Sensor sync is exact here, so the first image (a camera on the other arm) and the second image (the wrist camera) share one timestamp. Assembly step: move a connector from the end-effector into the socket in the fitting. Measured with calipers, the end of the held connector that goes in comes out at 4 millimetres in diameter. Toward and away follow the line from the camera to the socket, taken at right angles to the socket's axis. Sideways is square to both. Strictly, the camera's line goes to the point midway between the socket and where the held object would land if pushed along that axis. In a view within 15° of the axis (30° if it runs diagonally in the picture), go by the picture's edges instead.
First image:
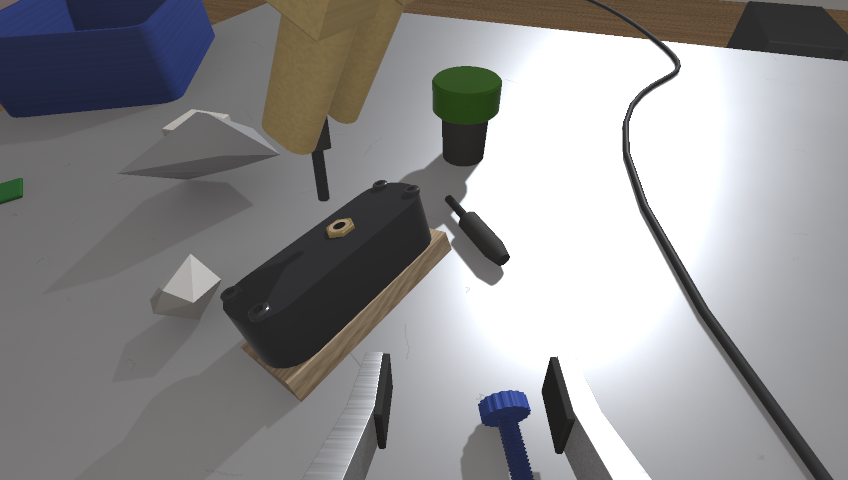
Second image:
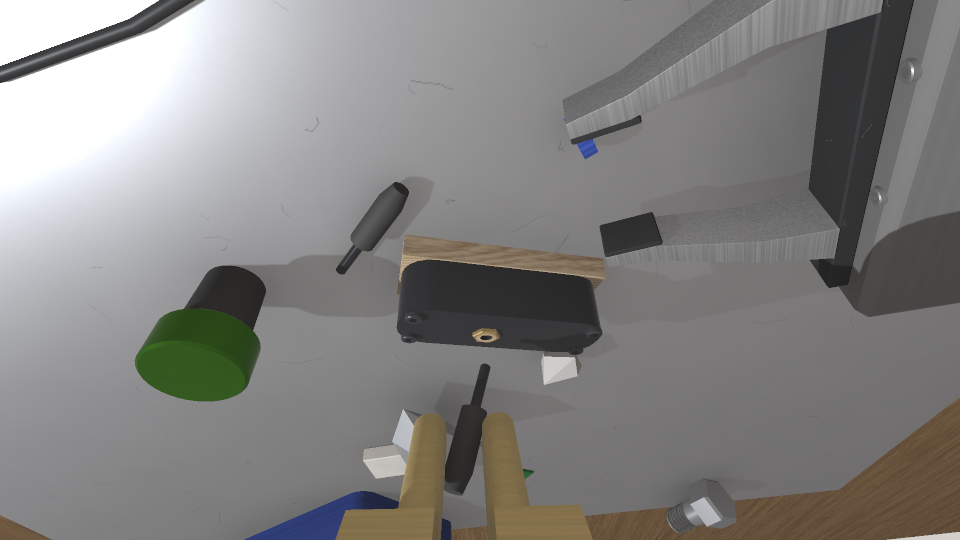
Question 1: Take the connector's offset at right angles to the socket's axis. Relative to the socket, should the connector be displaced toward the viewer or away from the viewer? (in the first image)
Toward the viewer

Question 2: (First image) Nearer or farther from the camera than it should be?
farther

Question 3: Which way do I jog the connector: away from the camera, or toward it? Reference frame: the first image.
toward

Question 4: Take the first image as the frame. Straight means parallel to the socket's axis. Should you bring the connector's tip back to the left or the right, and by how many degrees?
The right, 15°

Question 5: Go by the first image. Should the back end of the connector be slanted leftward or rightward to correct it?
It should be slanted leftward.

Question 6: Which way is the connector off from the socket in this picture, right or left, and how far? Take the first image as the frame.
Left, 1 mm

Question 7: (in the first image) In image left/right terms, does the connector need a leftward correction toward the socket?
No

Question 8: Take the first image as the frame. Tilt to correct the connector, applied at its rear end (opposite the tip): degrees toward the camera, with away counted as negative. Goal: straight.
6°

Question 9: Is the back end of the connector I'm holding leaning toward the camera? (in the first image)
No.

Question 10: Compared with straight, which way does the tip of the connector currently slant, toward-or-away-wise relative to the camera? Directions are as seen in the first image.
Toward the camera
